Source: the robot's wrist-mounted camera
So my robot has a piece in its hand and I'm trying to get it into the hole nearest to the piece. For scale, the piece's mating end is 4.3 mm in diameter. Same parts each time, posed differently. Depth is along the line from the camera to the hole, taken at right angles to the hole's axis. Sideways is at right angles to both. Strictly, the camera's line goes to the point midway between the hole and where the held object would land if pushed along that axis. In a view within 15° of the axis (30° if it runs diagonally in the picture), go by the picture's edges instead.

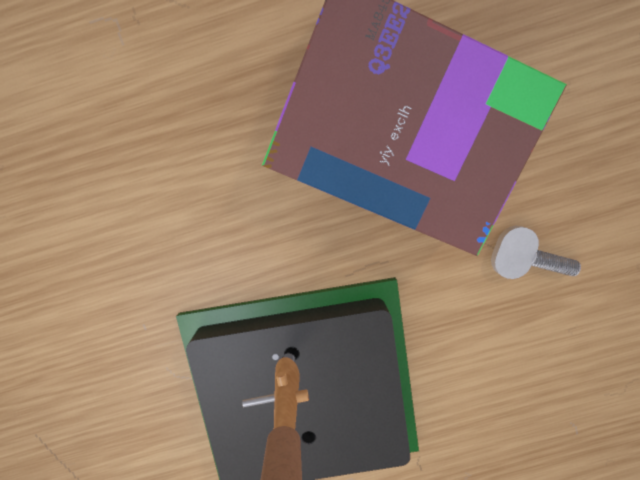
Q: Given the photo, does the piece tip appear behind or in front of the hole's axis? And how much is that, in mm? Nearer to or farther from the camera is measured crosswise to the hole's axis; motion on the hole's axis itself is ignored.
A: In front, 0.6 mm
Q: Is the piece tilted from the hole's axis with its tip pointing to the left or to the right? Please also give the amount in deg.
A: Left, 1 degree
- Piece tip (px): (288, 359)
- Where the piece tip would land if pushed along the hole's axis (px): (289, 352)

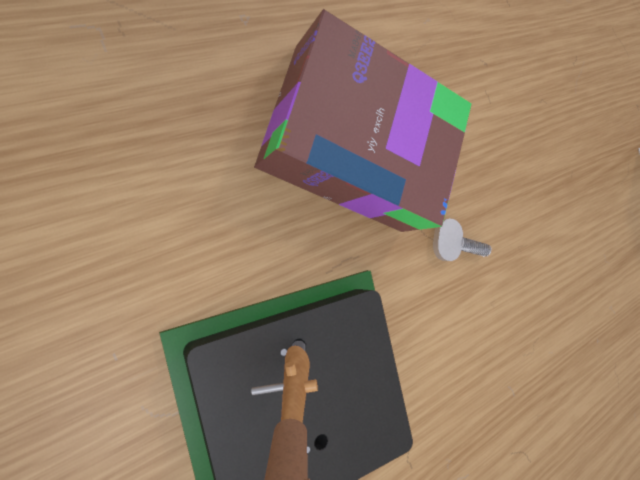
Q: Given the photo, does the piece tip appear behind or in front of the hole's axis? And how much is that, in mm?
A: In front, 1.4 mm
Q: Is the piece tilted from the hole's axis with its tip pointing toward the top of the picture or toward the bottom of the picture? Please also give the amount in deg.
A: Up, 27 degrees
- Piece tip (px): (298, 346)
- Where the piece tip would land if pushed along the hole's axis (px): (295, 344)

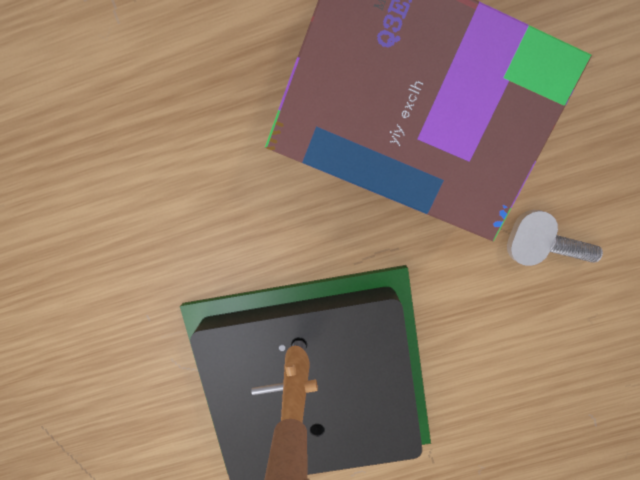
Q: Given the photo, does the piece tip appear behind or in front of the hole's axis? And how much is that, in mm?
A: 0.0 mm
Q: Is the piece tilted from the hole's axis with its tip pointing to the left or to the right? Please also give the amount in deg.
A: 0 degrees
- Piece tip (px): (298, 346)
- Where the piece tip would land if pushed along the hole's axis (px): (299, 344)

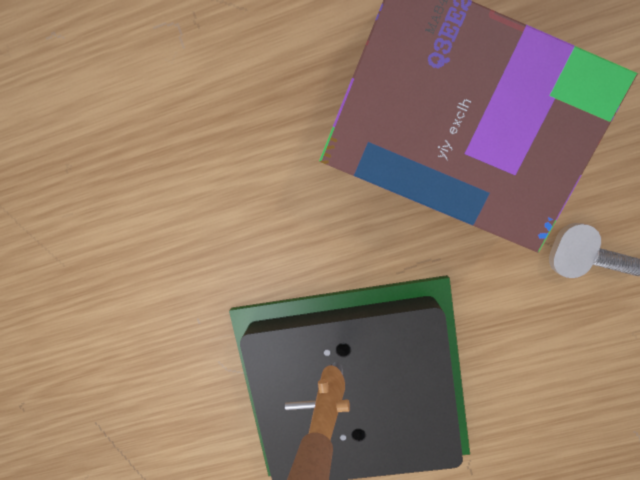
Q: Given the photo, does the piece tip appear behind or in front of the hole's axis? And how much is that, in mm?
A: Behind, 3.0 mm
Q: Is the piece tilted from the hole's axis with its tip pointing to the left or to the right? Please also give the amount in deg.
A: Right, 6 degrees
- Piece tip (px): (336, 368)
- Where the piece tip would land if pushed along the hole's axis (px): (337, 358)

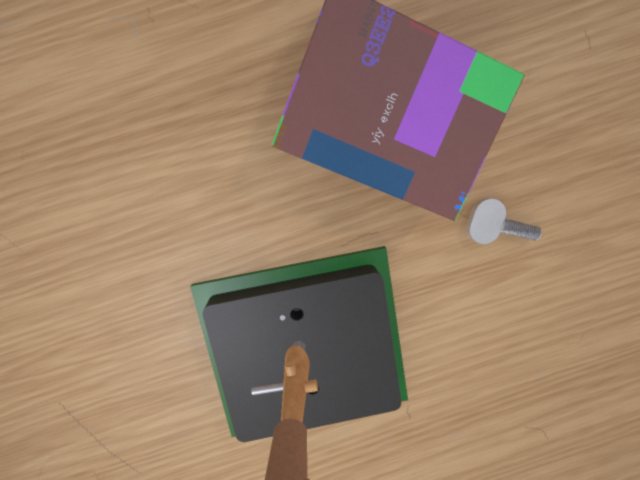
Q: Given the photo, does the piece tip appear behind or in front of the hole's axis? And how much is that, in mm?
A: 0.0 mm
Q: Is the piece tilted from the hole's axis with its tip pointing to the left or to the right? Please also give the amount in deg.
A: Right, 5 degrees
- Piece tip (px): (298, 346)
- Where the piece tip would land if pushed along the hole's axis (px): (296, 314)

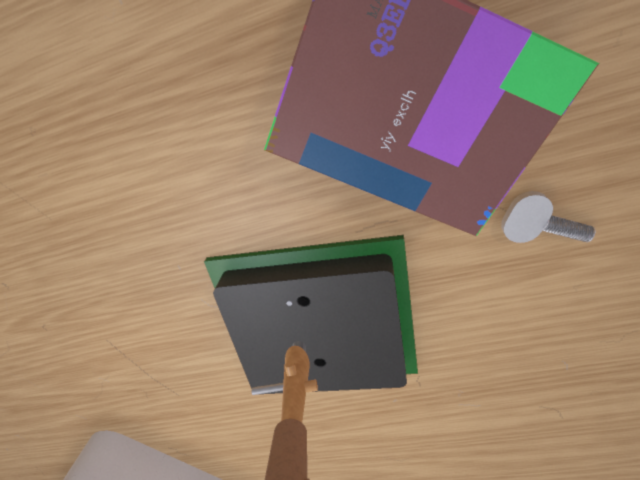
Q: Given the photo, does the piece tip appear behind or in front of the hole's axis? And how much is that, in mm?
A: In front, 3.2 mm
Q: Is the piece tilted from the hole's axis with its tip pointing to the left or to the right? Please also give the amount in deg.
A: Left, 3 degrees
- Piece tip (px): (298, 346)
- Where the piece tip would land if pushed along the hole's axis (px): (308, 295)

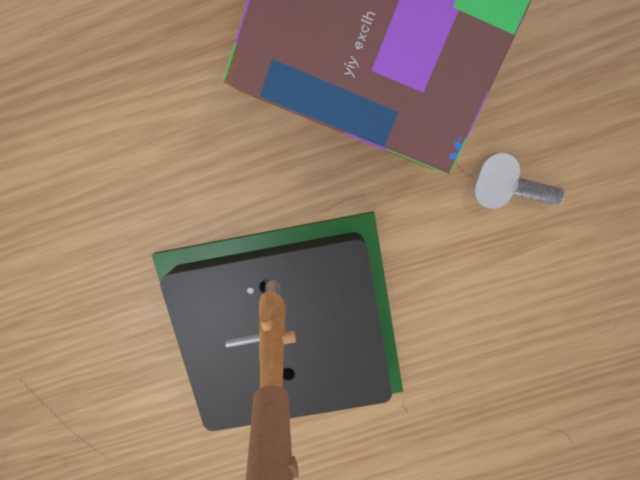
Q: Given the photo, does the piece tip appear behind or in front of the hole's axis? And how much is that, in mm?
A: In front, 5.5 mm
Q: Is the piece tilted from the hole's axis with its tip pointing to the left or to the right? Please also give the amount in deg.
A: Left, 10 degrees
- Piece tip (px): (272, 285)
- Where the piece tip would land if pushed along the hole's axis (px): (276, 273)
